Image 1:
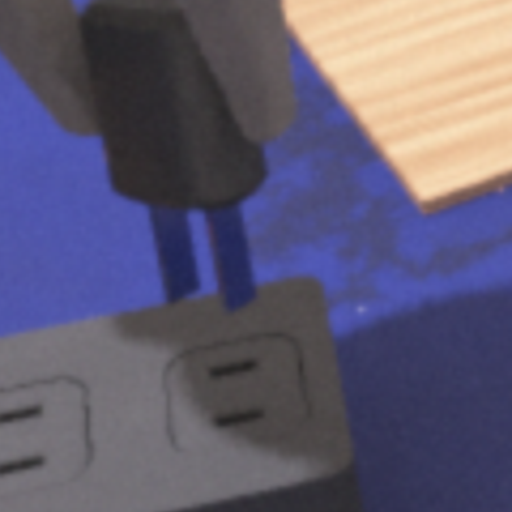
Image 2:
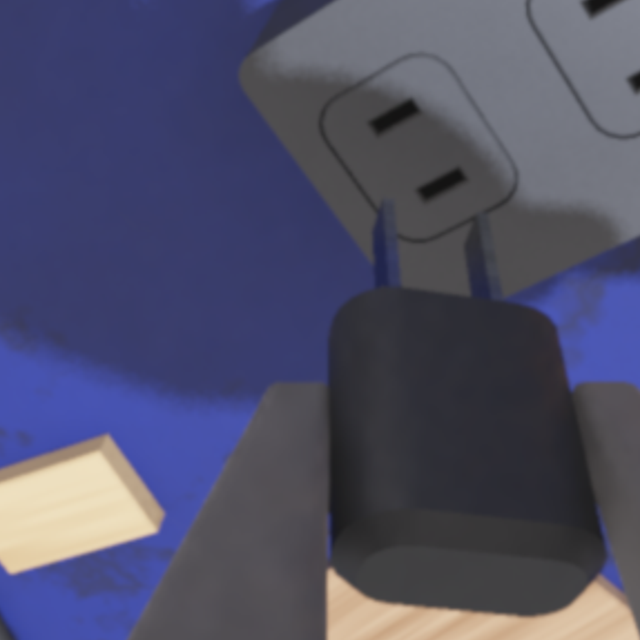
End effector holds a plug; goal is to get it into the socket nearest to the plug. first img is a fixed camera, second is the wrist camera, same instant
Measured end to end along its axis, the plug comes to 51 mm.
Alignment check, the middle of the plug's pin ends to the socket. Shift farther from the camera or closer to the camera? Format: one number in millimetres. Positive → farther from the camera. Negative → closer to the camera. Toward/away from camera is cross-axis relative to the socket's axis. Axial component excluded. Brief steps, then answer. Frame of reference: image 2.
Image 2: tip at (429, 220), socket at (418, 152)
Image 1: tip at (212, 302), socket at (236, 392)
Let g be the gap along the axis, d the offset away from image 2's camera, and s the offset to the right in image 2
s ≈ 2.9 mm
In image 2 it looks 8.7 mm out along the axis: 0.44 g + 0.9 d - 0.02 s = 8.7
In image 1 it looks 14.8 mm out along the axis: 0.79 g + 0.46 d + 0.42 s = 14.8
Solving: g = 16.1 mm, d = 1.9 mm
Final answer: -1.9
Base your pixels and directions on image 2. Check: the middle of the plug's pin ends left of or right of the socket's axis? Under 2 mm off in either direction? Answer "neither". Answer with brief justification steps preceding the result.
Tip at (429, 220), socket at (418, 152)
Gap along the axis ≈ 16.2 mm
Pushed straight in, it lands at (436, 166)
Its miss has a component of 19.7 px right
Scale that way ≈ 6.91 px/mm
Offset = 19.7 / 6.91 = 2.9 mm
Final answer: Right
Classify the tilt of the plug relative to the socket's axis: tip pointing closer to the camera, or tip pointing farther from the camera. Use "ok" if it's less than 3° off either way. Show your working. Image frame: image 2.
Tip at (429, 220)
50 mm back along its center line: (469, 570)
If it were straight, that would be at (393, 488)
The difference has a component of 82.1 px farther from the camera
At about 7.77 px/mm, that's 82.1 / 7.77 = 10.6 mm
Its tail end leans asin(10.6 / 50) = 12° that way, so its tip points closer to the camera
Final answer: Closer
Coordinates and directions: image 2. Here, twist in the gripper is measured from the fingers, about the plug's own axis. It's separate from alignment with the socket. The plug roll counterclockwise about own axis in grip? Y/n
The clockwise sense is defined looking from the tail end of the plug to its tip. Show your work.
Across its tip, its midline runs from (377, 213) to (480, 228)
Square in the fingers, that would run from (375, 221) to (482, 220)
So it's rolled about 12° clockwise
Final answer: No
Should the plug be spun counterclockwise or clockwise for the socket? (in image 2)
Clockwise
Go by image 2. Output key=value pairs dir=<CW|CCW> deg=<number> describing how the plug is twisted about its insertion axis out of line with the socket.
dir=CCW deg=43
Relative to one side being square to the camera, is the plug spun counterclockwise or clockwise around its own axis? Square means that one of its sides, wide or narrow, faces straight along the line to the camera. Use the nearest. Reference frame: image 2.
Clockwise
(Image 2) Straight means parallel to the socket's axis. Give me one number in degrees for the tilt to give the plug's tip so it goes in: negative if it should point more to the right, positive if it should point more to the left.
-10°
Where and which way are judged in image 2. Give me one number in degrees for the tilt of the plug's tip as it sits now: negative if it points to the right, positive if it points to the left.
+10°
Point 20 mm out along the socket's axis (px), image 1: (215, 294)
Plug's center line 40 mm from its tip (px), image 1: (168, 65)
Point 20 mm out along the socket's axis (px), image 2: (407, 219)
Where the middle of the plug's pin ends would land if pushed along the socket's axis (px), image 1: (228, 381)
